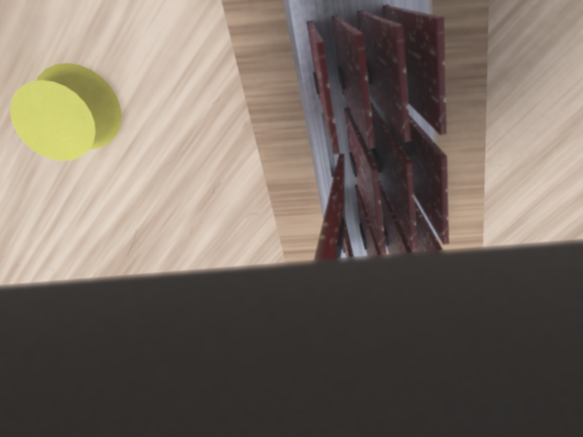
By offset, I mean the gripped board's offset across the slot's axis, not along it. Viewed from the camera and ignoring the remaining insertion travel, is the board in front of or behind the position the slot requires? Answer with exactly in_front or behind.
behind
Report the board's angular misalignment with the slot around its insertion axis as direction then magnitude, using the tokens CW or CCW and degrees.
CW 7.2
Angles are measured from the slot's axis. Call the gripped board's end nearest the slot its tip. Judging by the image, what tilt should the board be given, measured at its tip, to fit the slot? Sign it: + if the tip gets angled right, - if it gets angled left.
-13.3°
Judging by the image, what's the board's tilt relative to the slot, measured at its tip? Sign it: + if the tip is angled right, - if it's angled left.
13.3°
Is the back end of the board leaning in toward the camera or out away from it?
away
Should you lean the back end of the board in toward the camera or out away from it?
toward
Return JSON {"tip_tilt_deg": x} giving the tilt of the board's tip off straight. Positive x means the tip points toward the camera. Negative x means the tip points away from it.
{"tip_tilt_deg": 5.0}
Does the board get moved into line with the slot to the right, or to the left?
left
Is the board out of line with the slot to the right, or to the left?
right
